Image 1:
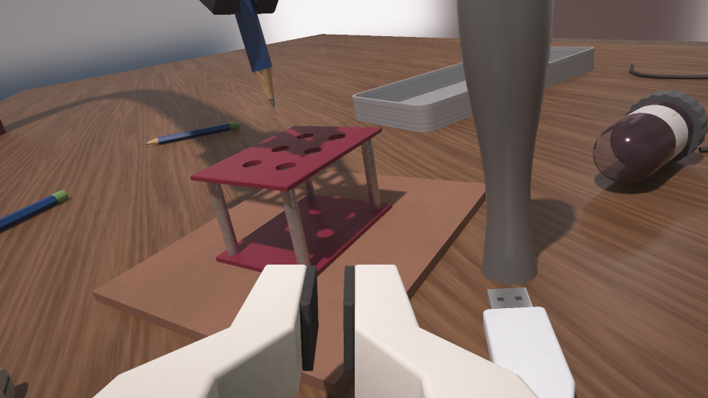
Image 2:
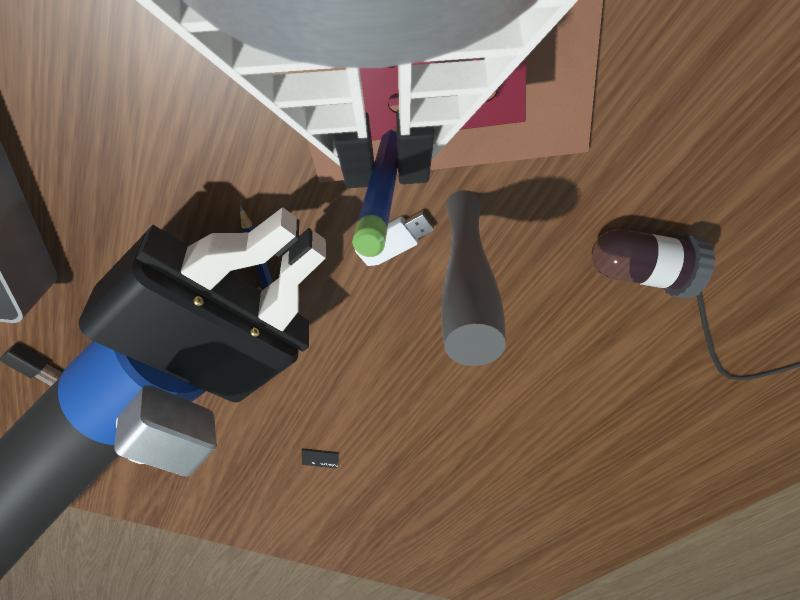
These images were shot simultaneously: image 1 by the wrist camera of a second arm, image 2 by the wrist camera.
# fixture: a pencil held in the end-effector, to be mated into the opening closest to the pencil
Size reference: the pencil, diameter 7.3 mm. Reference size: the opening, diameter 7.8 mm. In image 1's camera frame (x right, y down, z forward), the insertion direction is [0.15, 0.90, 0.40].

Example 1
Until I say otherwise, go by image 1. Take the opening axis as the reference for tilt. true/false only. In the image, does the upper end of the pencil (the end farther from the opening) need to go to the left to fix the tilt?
false

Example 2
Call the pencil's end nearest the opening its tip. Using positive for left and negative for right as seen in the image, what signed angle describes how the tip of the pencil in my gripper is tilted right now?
-4°

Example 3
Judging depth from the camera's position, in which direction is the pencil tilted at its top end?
Away from the camera's position

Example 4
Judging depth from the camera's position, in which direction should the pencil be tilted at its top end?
Toward the camera's position

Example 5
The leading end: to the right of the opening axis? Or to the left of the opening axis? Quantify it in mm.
0.5 mm right
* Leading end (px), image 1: (273, 107)
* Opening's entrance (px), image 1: (285, 166)
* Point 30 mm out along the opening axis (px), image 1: (267, 85)
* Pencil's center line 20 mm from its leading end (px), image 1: (256, 49)
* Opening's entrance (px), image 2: (397, 103)
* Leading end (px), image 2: (394, 128)
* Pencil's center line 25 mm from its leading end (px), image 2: (389, 151)
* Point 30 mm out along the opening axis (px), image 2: (393, 135)
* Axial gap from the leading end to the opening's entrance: 22.3 mm
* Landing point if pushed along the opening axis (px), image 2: (397, 105)
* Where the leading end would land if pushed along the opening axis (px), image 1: (287, 166)

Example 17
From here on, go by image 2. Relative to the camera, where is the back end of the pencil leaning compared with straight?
Toward the camera

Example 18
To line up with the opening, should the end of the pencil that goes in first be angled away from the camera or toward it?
toward
